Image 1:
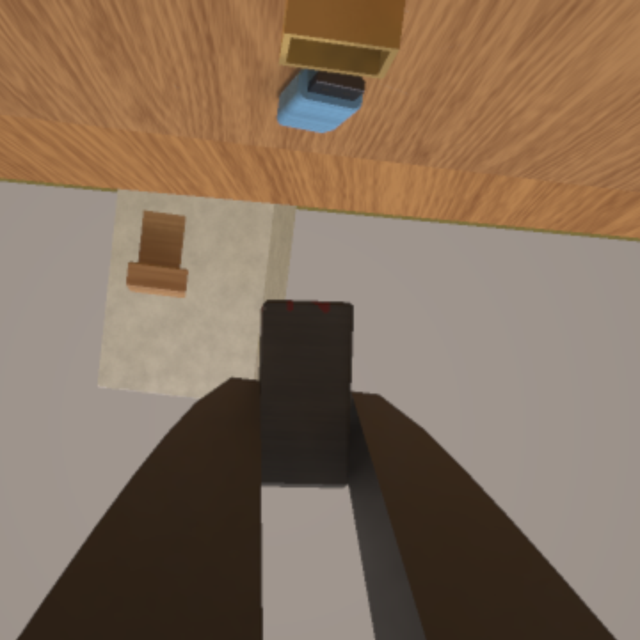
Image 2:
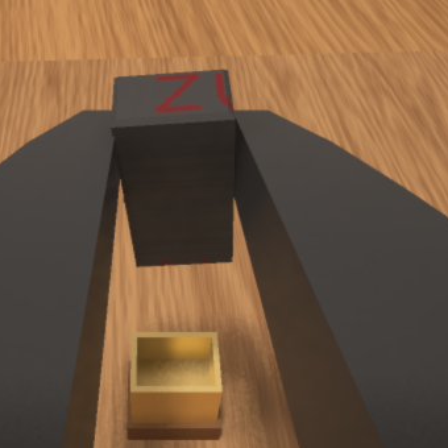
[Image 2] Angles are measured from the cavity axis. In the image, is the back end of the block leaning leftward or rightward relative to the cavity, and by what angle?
Leftward, 5°
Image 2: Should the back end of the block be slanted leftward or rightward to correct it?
It should be slanted rightward.
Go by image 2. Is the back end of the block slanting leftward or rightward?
It slants leftward.
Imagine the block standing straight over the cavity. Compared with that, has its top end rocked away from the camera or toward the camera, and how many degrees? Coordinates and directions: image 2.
Toward the camera, 2 degrees.
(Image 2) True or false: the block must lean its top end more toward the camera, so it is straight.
False
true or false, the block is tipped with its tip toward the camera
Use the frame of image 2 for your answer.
false
